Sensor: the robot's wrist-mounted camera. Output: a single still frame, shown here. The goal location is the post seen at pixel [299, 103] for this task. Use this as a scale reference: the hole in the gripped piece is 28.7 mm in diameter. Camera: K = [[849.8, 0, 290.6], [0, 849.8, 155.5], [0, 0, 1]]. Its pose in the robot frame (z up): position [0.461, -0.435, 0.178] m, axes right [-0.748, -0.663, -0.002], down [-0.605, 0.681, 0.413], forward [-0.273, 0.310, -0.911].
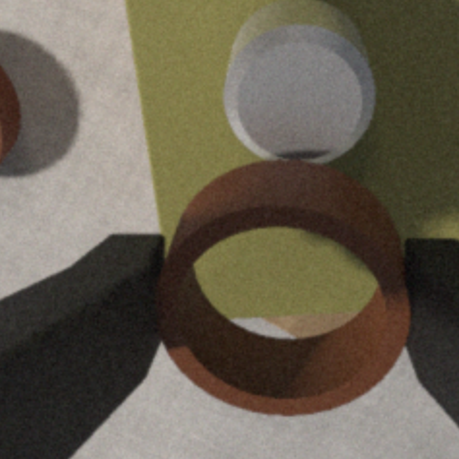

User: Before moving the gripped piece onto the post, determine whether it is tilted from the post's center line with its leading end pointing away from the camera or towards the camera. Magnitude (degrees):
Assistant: towards, 1°
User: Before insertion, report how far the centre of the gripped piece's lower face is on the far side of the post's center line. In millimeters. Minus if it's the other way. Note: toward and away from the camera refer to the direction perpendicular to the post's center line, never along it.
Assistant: 25
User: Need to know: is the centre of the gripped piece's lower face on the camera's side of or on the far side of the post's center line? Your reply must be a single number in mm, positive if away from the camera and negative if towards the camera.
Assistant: 25
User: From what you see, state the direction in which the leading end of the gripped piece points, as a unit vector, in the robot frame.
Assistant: [-0.02, -0.05, -1.00]
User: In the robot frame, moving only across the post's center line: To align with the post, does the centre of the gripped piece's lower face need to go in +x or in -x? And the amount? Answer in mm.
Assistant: +x, 15 mm
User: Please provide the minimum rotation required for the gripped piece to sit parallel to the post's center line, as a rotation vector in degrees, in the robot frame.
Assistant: [3, -1, 0]
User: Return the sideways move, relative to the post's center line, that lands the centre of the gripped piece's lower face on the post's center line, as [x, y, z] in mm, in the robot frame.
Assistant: [15.2, -19.9, 0.0]
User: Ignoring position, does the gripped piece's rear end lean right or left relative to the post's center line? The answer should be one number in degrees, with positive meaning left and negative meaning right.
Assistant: 3
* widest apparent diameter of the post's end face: 125 px
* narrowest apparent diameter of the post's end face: 117 px
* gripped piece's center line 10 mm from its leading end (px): [282, 300]
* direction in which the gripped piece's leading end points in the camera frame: [0.05, -0.43, 0.90]
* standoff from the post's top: 2 mm
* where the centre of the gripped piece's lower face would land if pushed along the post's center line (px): [287, 254]
